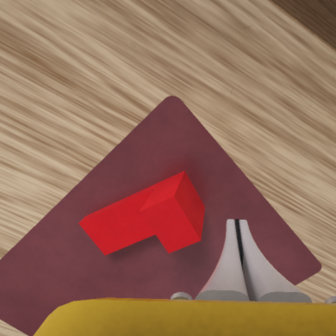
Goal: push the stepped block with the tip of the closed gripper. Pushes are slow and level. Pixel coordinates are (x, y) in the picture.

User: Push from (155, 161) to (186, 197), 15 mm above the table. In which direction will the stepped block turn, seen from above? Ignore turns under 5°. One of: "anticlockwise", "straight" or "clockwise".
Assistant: clockwise
